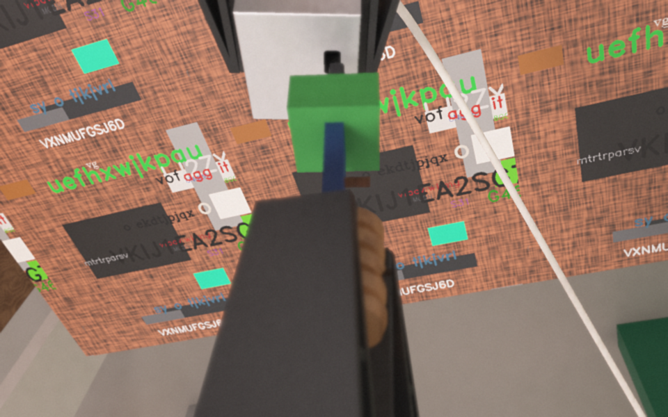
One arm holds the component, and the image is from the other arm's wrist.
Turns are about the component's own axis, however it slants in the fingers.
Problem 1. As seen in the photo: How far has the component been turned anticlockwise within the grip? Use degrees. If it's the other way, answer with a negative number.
-15
